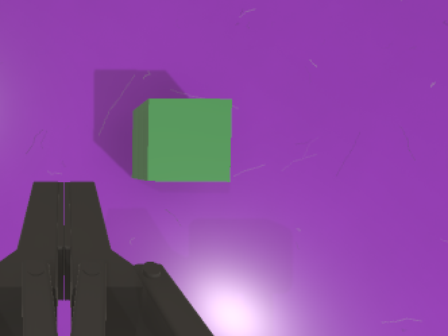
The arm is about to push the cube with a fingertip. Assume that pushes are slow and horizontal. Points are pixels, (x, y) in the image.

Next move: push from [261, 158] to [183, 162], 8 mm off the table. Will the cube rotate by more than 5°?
Yes.
